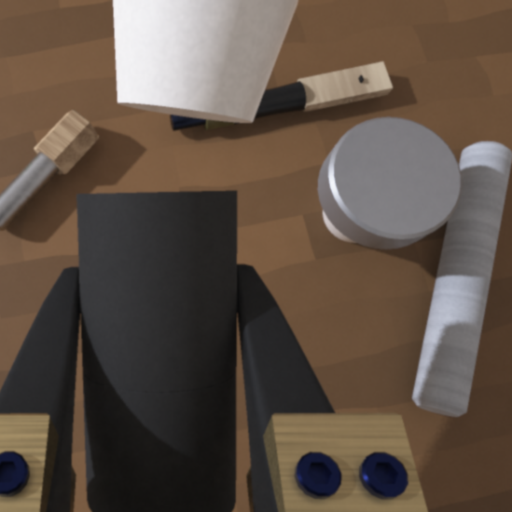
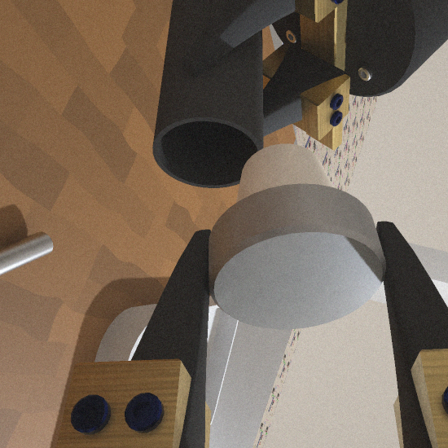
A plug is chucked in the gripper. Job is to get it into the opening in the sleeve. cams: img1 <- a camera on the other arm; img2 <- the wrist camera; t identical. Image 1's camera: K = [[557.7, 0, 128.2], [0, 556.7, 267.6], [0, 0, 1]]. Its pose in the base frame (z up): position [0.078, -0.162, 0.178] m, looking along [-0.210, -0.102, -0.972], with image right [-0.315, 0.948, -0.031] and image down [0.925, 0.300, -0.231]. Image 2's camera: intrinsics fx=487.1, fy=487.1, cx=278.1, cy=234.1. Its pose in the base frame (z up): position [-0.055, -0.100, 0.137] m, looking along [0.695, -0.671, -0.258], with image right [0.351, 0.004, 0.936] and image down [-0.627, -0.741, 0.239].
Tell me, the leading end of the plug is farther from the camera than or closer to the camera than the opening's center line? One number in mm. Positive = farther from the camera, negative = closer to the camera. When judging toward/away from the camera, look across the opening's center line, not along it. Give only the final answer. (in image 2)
-7.3

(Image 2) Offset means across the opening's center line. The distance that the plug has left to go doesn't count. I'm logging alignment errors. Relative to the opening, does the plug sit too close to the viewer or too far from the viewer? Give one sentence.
It sits too close to the viewer.

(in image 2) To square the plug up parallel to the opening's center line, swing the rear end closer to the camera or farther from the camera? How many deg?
Farther, 10 degrees

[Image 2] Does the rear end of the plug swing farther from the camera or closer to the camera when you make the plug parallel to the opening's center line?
Farther

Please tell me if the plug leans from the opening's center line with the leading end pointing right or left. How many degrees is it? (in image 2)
Left, 4 degrees

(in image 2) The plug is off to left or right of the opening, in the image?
Right

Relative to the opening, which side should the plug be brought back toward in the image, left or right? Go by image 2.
Left
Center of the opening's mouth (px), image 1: (156, 192)
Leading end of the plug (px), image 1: (184, 113)
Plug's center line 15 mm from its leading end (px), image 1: (202, 3)
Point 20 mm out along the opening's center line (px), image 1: (154, 80)
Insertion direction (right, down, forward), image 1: [0.02, 0.99, 0.13]
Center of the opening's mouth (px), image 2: (208, 156)
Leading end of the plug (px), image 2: (281, 175)
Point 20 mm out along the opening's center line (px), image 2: (204, 219)
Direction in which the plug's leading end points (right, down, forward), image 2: [-0.10, -0.76, 0.64]
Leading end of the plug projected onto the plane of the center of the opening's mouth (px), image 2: (280, 139)
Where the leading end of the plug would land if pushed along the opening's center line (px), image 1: (185, 191)

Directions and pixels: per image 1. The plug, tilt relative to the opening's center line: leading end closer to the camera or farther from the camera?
Farther
